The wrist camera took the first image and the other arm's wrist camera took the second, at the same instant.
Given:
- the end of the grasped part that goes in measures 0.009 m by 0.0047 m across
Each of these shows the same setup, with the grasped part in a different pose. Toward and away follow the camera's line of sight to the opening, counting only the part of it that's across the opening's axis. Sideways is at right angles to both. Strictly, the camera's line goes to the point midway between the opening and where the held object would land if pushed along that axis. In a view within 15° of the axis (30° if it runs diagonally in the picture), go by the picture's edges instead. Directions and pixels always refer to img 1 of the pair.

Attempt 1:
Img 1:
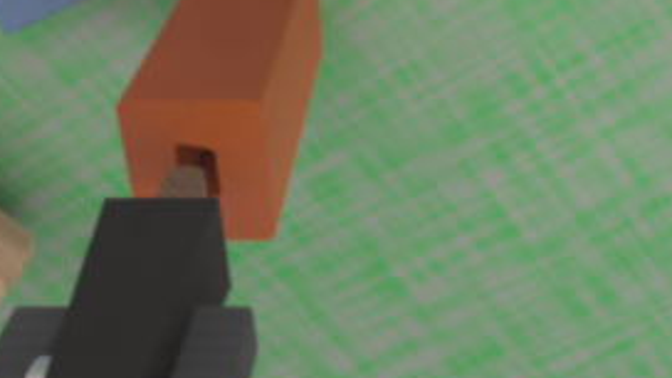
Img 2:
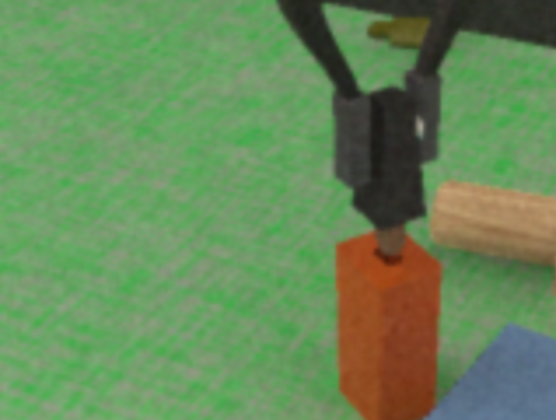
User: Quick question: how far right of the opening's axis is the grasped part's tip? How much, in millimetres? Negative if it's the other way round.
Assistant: 0.0
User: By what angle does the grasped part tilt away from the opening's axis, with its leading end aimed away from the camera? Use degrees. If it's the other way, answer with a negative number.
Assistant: 0
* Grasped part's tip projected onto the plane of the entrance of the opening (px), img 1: [198, 173]
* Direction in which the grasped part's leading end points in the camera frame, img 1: [0.00, -0.44, 0.90]

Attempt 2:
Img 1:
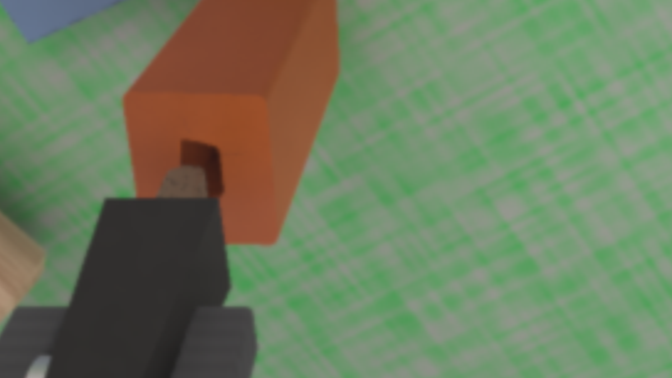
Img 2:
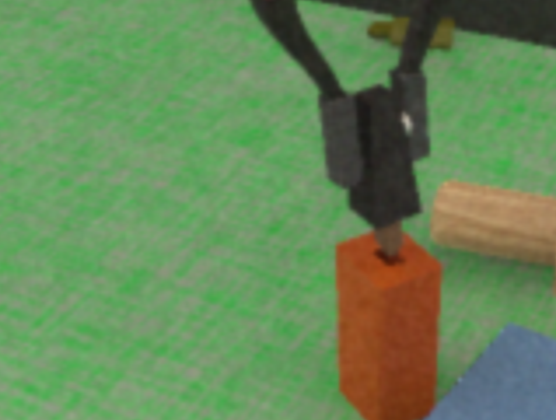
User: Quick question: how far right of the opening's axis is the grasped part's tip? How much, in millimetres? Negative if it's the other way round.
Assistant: -0.2
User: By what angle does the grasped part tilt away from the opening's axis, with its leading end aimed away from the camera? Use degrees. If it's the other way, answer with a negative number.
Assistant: -2
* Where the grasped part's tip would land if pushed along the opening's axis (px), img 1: [196, 178]
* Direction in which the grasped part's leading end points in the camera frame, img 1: [0.00, -0.44, 0.90]

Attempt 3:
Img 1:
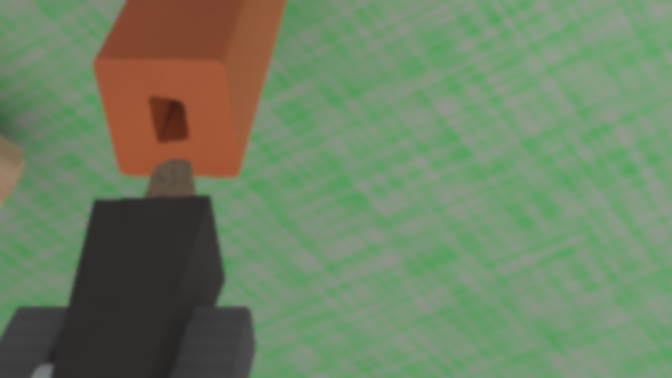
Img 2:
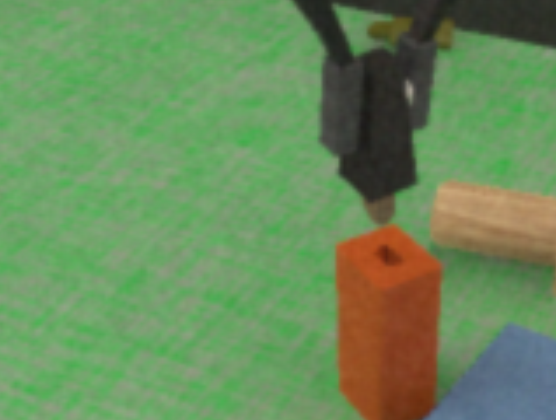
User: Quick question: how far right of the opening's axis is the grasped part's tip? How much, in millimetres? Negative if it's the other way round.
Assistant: 4.2
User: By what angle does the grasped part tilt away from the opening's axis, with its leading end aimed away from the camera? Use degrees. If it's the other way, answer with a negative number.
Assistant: 5
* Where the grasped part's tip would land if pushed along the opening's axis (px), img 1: [210, 92]
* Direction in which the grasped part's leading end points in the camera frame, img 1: [-0.05, -0.50, 0.87]
